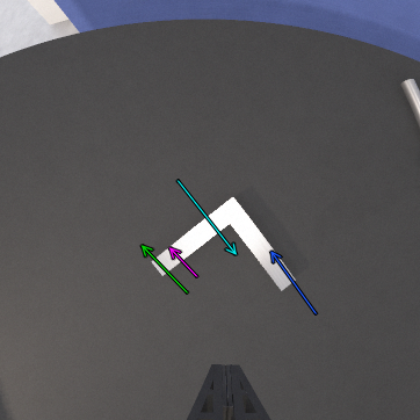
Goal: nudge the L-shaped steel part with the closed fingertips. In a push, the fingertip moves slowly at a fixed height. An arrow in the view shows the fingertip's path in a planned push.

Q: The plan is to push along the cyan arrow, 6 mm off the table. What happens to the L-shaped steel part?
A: It slides along with almost no turn.
